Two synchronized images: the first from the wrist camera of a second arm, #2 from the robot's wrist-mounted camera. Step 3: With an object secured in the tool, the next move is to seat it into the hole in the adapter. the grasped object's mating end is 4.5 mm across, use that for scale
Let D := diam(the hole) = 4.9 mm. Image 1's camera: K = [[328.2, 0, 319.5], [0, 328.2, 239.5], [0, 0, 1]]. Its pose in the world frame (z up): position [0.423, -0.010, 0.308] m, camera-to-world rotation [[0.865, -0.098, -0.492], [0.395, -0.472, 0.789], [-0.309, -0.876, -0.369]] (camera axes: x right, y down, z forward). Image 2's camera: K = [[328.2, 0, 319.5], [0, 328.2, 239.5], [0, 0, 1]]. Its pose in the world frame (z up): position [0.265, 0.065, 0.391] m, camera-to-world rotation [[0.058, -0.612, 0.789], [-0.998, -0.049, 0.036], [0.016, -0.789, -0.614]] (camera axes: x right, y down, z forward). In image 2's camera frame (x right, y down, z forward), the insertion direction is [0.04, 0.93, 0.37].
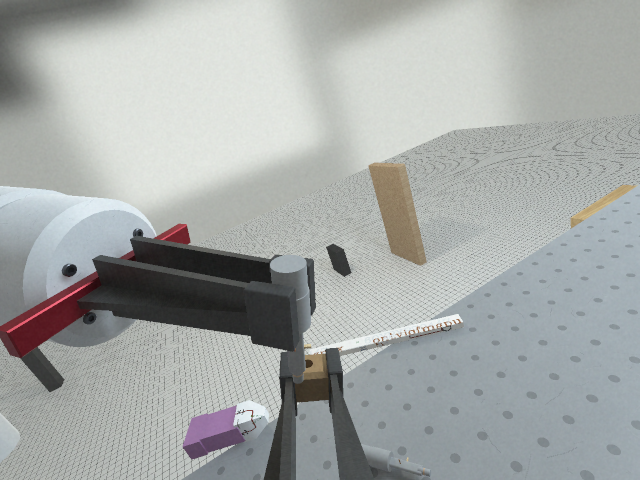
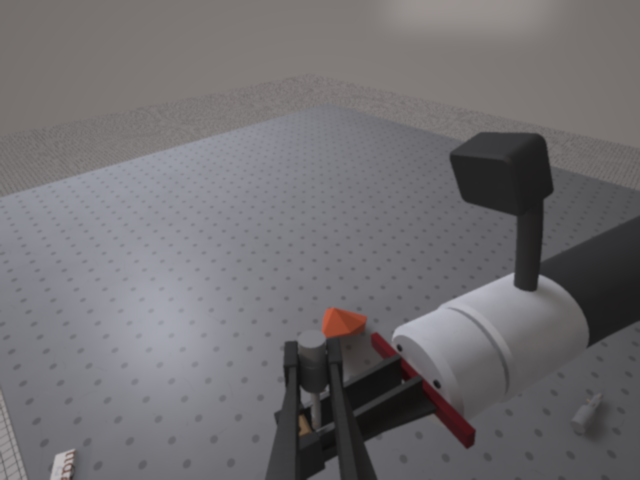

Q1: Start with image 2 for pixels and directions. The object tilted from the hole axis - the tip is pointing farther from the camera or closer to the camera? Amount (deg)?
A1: 0°
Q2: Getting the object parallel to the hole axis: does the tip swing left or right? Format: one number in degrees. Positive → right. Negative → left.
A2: 0
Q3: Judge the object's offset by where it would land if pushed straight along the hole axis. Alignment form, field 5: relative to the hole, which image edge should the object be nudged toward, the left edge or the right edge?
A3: Left edge
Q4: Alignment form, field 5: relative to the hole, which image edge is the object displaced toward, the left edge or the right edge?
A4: Right edge
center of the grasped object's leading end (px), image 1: [298, 379]
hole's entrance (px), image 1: [307, 363]
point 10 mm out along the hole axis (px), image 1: [306, 346]
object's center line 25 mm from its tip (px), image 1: [294, 333]
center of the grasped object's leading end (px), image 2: [316, 426]
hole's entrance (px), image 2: [296, 429]
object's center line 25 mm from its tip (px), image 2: [314, 390]
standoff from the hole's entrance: 2 mm
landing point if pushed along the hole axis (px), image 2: [317, 428]
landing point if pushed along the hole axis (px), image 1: [298, 382]
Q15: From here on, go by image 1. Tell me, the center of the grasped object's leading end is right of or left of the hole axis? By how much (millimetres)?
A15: 5 mm left
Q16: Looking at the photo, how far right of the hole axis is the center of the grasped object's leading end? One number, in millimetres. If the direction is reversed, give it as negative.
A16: -5
